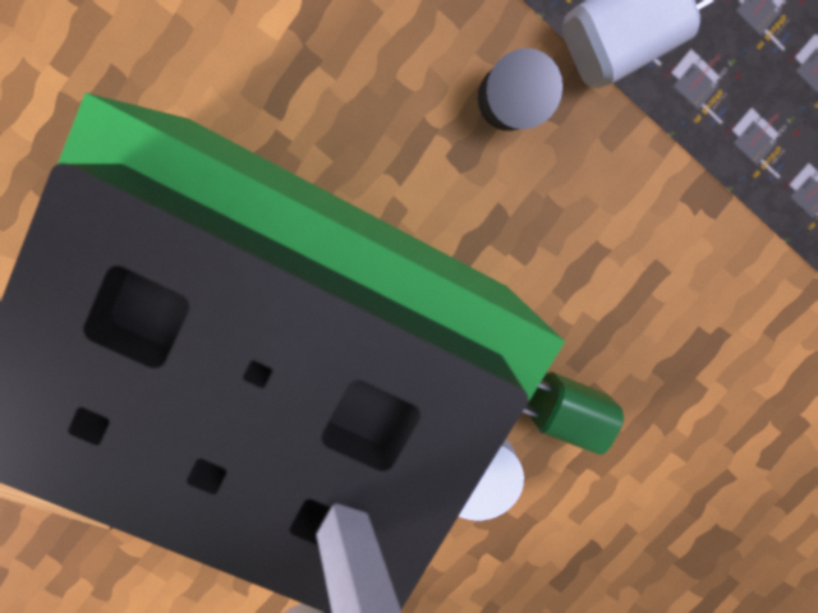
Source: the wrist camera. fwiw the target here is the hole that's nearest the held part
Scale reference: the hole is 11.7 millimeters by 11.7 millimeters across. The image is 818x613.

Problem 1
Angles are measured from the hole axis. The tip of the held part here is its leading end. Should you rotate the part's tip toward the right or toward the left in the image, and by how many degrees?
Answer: Toward the right, 14°
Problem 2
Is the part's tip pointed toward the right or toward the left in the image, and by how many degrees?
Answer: Toward the left, 14°
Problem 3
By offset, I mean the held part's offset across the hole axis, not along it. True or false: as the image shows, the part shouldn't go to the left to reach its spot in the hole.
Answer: False
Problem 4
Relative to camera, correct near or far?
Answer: Far
